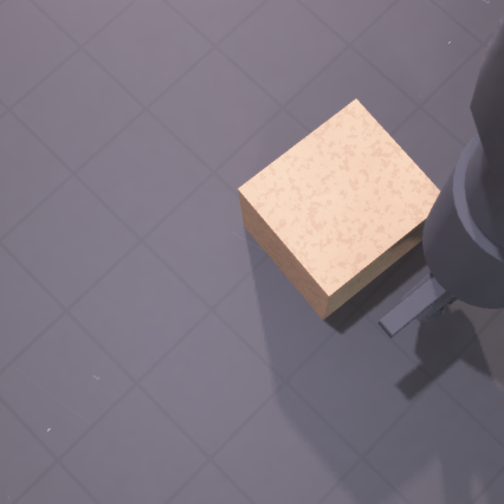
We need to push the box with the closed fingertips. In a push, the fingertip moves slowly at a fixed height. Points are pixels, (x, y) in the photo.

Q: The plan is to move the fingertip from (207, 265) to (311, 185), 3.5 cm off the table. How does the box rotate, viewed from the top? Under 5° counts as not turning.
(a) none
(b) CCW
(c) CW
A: c
